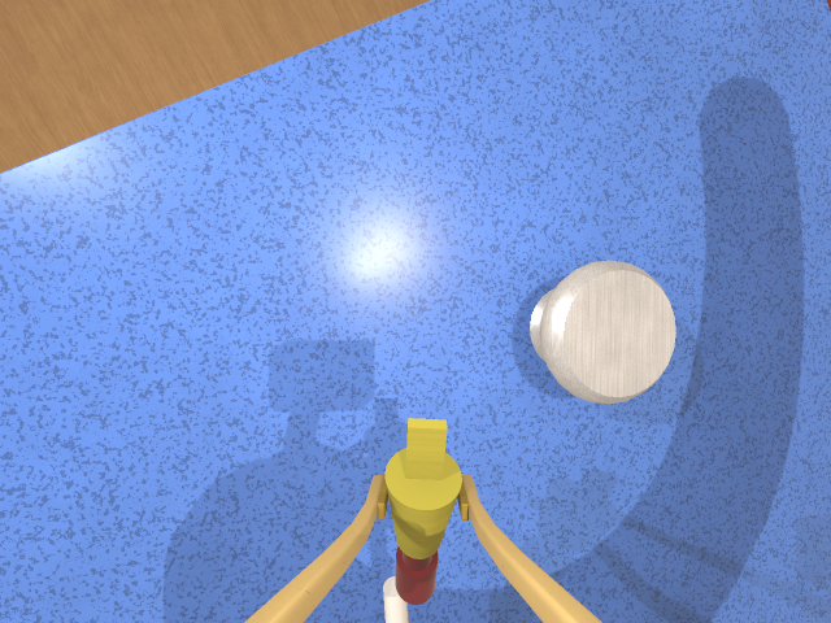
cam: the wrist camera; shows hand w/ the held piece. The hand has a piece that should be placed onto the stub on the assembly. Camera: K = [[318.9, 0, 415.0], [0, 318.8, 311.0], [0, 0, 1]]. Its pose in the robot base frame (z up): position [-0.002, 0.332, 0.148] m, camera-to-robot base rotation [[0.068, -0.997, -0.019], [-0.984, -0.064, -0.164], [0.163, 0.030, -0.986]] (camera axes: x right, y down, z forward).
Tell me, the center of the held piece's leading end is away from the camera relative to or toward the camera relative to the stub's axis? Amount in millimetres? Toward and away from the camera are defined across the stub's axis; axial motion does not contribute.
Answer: 2 mm toward
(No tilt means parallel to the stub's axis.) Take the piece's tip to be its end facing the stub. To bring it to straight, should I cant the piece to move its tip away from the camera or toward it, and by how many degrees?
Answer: Tip toward the camera, 19°
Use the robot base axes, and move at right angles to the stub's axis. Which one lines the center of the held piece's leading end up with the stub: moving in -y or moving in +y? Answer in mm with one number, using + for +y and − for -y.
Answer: 8
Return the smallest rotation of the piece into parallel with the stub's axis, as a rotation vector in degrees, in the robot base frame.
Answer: [-3, 19, 3]
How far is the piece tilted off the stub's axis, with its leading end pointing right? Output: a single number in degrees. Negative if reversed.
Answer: -4
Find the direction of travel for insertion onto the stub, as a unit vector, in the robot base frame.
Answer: [-0.99, -0.13, -0.02]
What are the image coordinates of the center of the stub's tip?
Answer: (394, 586)
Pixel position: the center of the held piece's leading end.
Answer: (415, 580)
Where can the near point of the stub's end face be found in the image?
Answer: (394, 596)
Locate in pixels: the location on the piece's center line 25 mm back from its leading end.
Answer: (418, 539)
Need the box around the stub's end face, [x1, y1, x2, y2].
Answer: [383, 576, 405, 596]
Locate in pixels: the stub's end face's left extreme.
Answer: (383, 587)
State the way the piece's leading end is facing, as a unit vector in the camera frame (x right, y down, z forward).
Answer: [-0.05, 0.93, 0.37]
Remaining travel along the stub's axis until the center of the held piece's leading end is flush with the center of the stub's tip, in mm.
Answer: 3 mm
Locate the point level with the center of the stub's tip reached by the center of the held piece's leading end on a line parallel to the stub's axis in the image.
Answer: (415, 587)
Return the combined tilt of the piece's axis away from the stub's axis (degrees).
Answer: 19
